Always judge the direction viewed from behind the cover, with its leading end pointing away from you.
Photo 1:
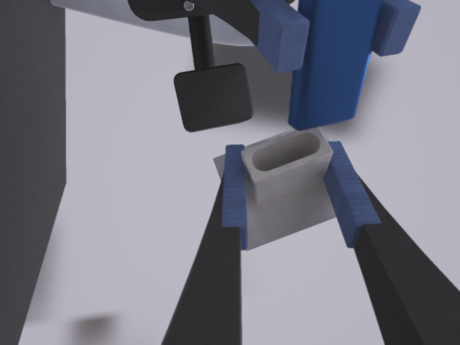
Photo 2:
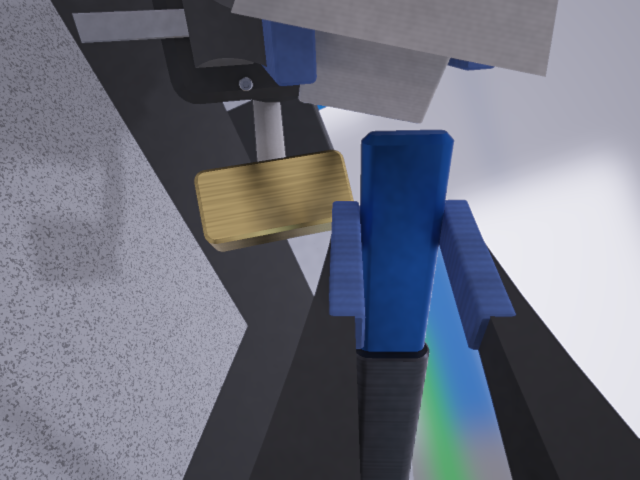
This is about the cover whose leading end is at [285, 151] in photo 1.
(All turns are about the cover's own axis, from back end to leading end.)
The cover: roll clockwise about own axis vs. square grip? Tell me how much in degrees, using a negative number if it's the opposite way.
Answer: 18
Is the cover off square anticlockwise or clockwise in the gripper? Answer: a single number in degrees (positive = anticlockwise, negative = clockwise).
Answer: -18
